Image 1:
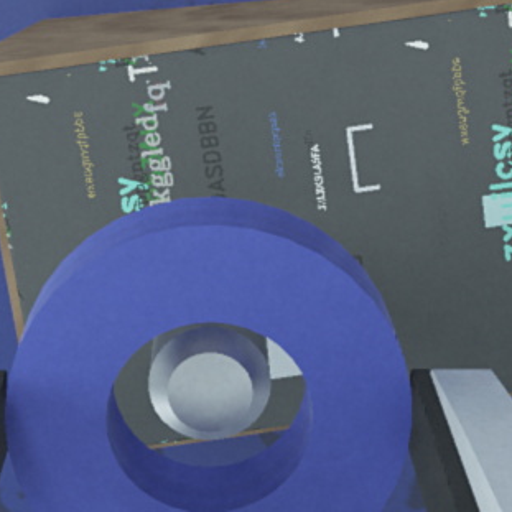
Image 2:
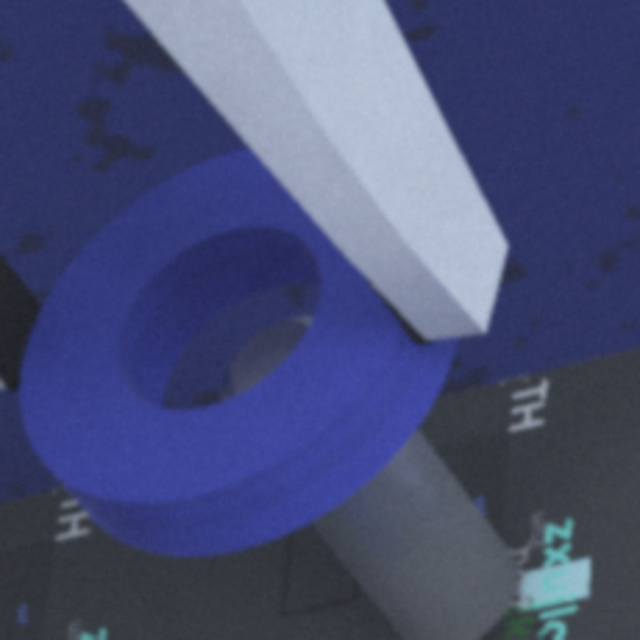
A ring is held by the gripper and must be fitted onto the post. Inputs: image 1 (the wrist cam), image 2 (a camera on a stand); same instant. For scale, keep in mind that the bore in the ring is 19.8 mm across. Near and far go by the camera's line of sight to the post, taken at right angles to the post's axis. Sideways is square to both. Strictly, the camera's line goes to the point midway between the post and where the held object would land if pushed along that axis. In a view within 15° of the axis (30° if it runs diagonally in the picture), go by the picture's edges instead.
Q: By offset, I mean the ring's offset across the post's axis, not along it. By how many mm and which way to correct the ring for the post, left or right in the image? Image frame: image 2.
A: 2 mm right
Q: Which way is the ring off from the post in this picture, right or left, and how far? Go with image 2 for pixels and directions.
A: Left, 2 mm
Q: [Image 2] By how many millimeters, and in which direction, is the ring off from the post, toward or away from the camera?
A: 2 mm toward the camera
